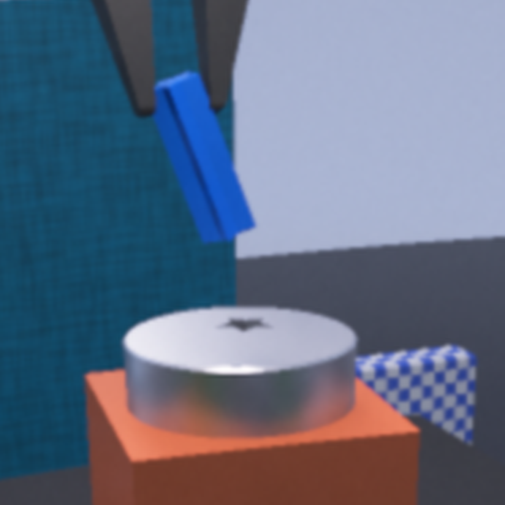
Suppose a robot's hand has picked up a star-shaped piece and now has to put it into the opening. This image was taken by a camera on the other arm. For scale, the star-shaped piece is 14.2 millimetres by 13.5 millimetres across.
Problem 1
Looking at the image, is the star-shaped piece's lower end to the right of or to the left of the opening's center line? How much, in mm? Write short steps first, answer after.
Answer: Leading end at (231, 233), opening at (245, 324)
Gap along the axis ≈ 24.2 mm
Pushed straight in, it lands at (232, 325)
Its miss has a component of 12.8 px to the left
Scale that way ≈ 3.87 px/mm
Offset = 12.8 / 3.87 = 3.3 mm
So: left, 3.3 mm
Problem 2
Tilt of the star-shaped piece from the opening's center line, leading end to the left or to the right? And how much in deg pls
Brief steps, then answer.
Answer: Leading end at (231, 233)
30 mm back along its center line: (189, 125)
If it were straight, that would be at (229, 116)
The difference has a component of 40.2 px to the left
At about 4.07 px/mm, that's 40.2 / 4.07 = 9.9 mm
Its top leans asin(9.9 / 30) = 19° that way, so its leading end points to the right
So: right, 19 degrees
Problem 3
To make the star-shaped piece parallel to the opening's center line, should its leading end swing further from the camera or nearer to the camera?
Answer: nearer
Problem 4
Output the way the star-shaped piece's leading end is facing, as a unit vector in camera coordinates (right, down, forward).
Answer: [0.33, 0.80, 0.50]
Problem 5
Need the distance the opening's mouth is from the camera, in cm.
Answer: 33.8 cm
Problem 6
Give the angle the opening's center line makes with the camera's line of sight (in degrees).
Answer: 75 degrees
